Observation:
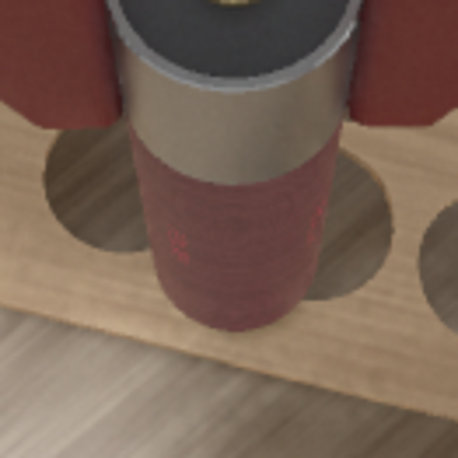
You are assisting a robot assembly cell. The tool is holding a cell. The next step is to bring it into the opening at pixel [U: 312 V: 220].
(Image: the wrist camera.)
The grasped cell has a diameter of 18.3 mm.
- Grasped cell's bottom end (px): [235, 252]
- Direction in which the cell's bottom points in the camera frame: [0.00, 0.29, 0.96]
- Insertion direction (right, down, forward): [-0.05, 0.26, 0.97]
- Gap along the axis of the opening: 6.6 mm
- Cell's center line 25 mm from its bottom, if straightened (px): [247, 181]
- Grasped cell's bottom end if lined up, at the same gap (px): [318, 203]
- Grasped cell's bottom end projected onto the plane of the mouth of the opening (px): [232, 267]
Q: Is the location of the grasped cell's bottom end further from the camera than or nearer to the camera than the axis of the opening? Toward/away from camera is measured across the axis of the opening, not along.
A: Nearer
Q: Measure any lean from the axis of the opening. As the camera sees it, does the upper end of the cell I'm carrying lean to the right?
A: No
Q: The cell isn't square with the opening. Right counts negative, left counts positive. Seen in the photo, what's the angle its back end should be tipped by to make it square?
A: -3°
